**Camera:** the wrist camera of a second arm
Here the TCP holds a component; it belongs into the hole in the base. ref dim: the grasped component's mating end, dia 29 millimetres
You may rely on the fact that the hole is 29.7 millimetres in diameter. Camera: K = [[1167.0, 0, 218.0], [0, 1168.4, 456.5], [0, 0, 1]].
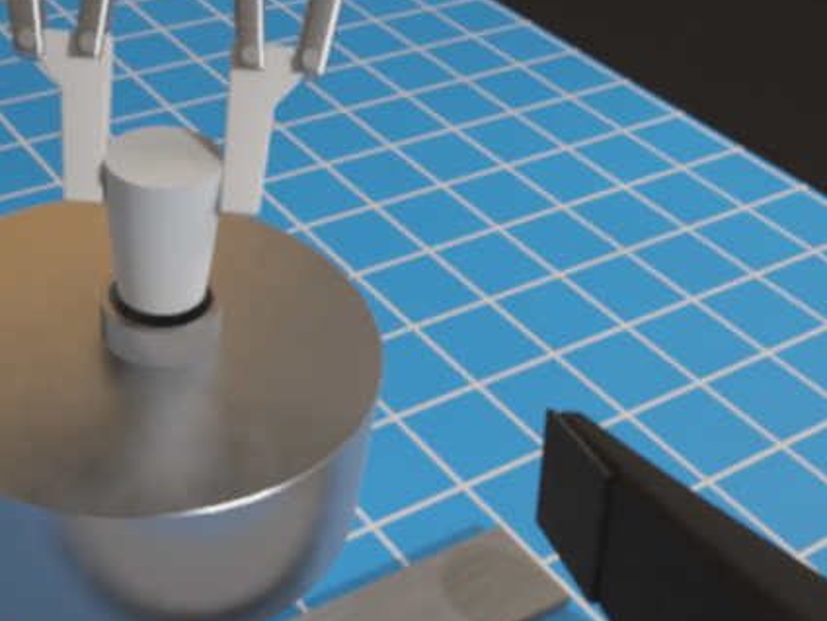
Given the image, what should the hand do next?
It's lined up and straight, so push it straight in.

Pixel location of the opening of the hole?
(161, 295)

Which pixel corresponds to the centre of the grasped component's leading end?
(161, 287)

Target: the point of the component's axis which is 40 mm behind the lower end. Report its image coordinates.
(164, 161)

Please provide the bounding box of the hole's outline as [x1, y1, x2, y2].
[108, 265, 213, 327]

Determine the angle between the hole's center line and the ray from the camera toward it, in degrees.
53 degrees

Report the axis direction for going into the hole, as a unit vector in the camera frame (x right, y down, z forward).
[-0.06, 0.71, 0.70]

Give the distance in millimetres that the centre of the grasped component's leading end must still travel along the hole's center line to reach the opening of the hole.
3 mm

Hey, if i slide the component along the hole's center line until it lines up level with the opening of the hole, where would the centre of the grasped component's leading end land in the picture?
(161, 295)
